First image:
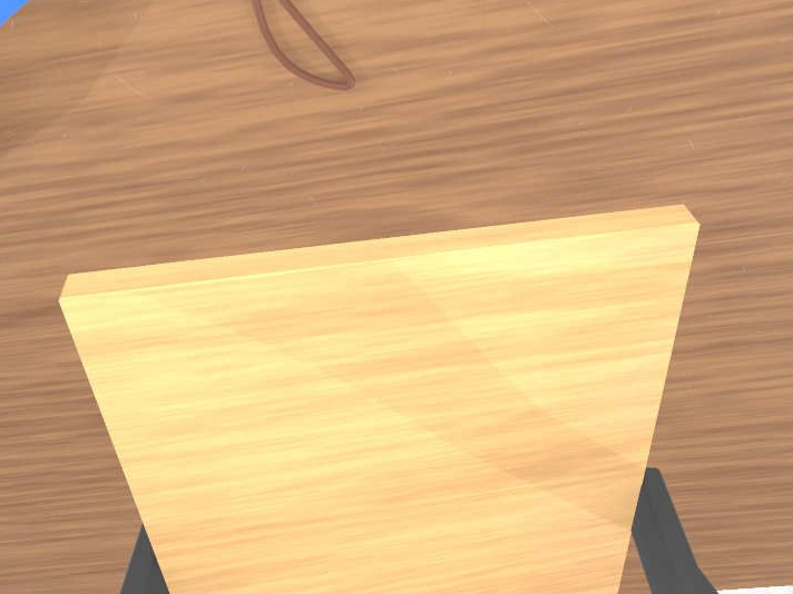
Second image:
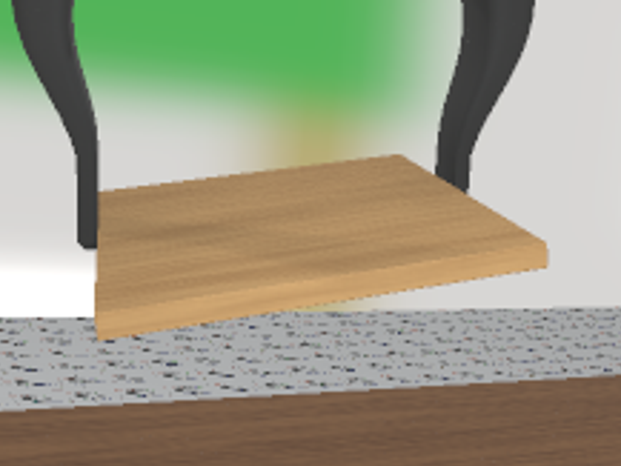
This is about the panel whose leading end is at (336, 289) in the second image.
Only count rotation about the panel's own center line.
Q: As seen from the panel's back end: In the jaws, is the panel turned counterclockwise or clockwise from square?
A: Clockwise
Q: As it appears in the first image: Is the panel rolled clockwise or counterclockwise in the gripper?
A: Counterclockwise
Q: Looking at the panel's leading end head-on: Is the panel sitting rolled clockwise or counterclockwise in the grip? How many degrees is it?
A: Counterclockwise, 6°
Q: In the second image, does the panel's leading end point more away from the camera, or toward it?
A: Toward
